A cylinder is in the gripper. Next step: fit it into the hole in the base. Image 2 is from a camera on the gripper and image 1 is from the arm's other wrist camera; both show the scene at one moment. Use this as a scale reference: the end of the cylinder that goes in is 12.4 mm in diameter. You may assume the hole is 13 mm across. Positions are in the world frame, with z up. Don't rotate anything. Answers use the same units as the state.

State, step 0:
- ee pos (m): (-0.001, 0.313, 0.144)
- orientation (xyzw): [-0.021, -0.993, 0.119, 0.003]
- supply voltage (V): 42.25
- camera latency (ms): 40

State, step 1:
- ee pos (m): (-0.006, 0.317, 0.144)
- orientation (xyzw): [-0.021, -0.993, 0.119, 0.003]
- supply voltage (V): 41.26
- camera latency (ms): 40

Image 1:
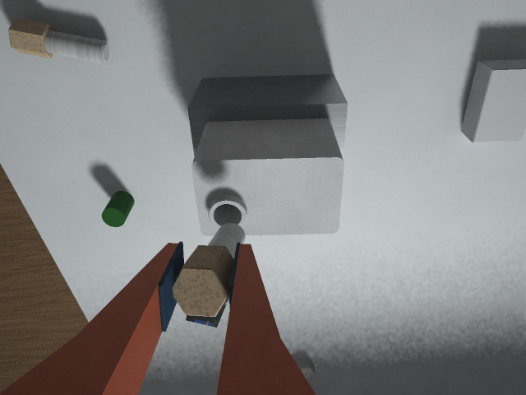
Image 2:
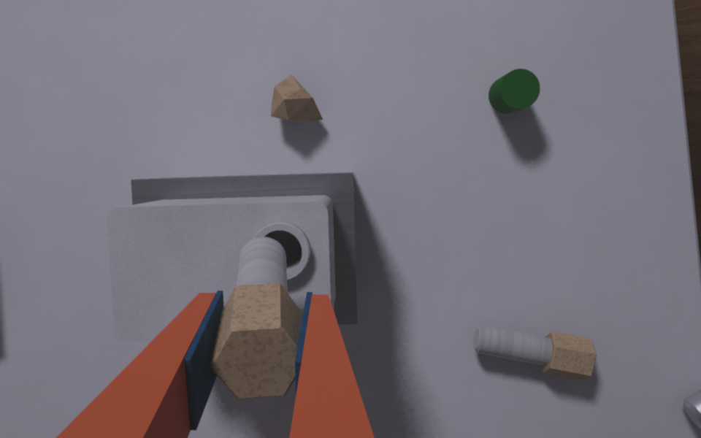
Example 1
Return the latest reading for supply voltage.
41.26 V
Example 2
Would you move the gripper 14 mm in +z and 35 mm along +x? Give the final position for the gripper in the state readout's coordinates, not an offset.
(0.029, 0.317, 0.158)
